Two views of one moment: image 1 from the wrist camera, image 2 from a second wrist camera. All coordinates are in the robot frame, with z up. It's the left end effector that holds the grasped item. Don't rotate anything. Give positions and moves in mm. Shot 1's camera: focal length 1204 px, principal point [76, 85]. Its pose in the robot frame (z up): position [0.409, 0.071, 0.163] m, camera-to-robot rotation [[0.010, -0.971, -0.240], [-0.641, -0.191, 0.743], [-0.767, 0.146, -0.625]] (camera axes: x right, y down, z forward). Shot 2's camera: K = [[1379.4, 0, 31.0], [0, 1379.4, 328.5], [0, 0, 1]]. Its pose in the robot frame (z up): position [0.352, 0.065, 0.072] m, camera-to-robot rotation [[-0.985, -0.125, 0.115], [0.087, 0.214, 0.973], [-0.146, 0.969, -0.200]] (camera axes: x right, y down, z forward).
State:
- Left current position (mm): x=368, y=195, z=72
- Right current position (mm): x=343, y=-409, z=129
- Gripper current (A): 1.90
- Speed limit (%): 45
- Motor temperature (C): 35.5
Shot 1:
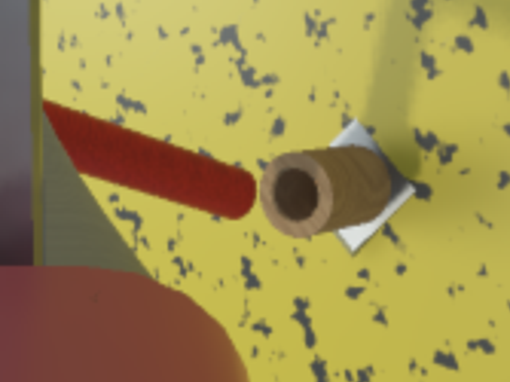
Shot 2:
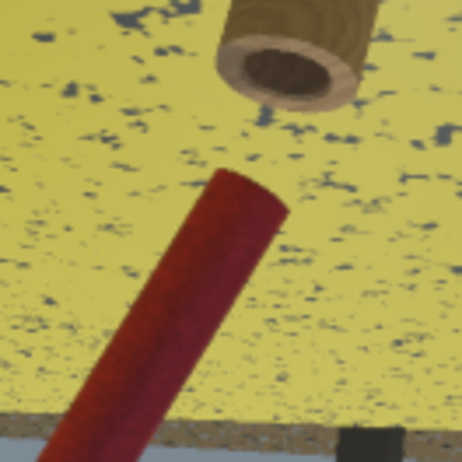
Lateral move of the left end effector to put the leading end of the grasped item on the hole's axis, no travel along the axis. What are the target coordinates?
x=368, y=191, z=72
